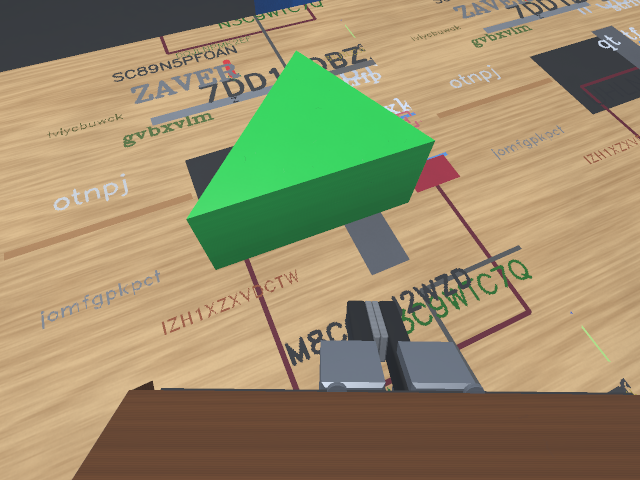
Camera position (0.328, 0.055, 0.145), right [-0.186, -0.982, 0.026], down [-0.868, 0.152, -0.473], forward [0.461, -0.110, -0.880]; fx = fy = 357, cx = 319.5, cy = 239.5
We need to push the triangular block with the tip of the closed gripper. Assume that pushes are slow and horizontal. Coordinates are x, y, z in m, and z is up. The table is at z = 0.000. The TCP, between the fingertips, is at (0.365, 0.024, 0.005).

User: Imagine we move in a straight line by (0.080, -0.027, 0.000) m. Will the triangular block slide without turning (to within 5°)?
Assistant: No

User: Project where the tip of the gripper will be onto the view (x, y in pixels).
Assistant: (380, 153)

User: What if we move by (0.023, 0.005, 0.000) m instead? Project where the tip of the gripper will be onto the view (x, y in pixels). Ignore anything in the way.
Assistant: (345, 262)

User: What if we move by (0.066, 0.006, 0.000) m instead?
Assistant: (324, 183)
